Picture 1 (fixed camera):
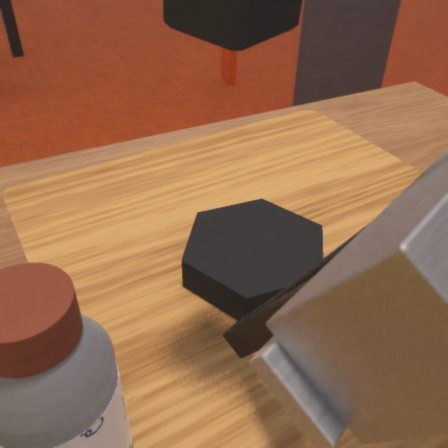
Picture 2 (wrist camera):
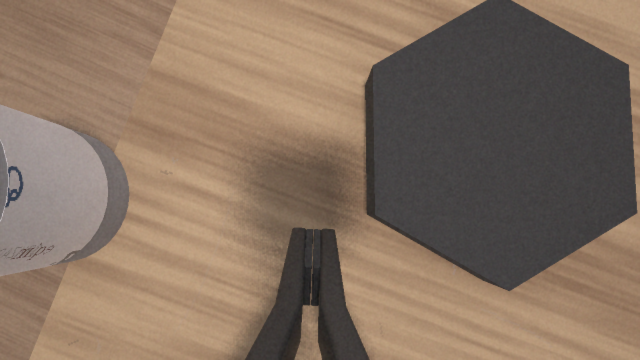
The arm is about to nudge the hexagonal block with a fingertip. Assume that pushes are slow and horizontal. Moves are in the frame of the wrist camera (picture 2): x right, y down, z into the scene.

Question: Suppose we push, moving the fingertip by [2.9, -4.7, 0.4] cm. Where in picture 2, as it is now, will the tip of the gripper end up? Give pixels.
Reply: [409, 86]

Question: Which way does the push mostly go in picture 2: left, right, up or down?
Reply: up

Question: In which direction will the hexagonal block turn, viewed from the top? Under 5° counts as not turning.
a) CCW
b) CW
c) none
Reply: b
